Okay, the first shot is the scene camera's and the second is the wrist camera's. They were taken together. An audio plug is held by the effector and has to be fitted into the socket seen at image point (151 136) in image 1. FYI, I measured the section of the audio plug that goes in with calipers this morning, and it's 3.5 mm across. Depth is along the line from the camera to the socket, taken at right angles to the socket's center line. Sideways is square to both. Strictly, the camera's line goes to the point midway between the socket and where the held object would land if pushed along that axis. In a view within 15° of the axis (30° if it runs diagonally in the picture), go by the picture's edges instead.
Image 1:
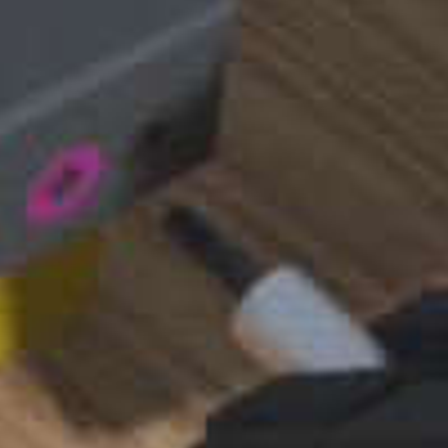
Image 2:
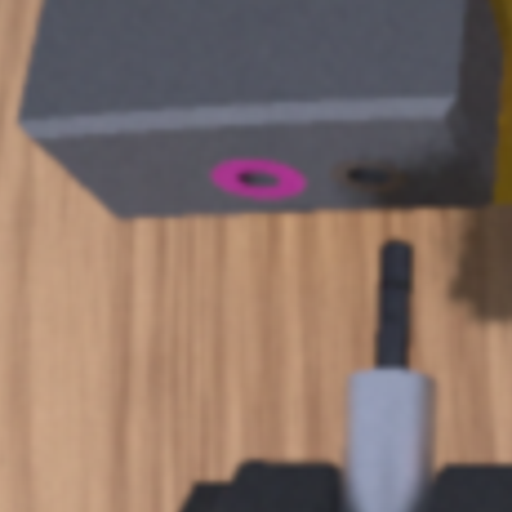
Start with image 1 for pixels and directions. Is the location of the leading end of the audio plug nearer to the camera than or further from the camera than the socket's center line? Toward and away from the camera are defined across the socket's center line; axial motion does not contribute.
Further
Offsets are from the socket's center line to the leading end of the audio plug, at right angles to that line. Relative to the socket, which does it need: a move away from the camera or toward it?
toward
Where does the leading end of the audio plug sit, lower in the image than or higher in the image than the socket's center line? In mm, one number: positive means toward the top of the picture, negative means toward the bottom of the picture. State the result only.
-4.0
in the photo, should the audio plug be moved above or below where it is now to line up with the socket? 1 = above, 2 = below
1
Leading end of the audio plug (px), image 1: (173, 214)
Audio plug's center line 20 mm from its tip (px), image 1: (307, 341)
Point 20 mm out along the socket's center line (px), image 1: (283, 263)
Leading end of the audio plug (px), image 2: (397, 243)
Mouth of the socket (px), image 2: (368, 175)
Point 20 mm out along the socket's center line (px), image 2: (350, 384)
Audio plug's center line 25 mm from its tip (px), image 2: (388, 495)
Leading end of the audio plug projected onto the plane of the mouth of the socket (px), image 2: (399, 211)
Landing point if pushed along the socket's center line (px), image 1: (152, 194)
